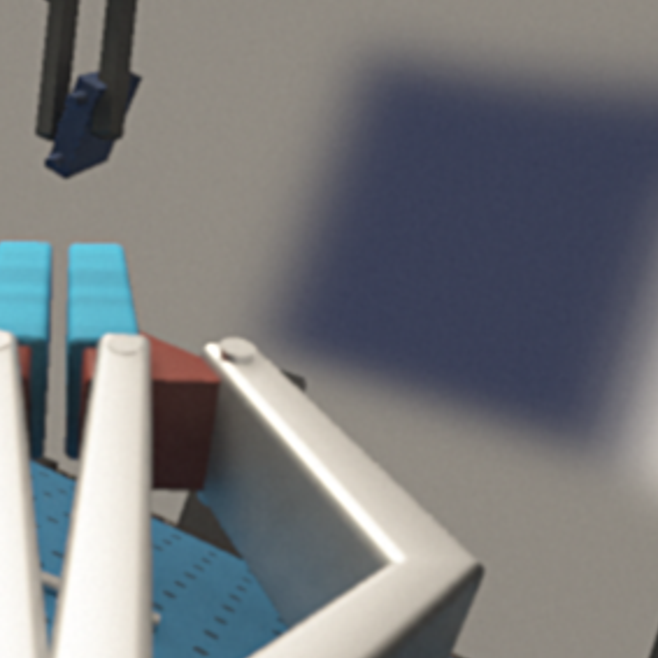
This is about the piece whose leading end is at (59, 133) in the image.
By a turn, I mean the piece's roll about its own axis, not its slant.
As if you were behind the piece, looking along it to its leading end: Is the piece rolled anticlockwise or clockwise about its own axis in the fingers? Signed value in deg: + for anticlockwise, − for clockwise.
30.6
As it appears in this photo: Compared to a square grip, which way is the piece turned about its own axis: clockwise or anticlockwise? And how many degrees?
clockwise, 30.6°
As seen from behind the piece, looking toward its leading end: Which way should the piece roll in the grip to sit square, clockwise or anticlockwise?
clockwise
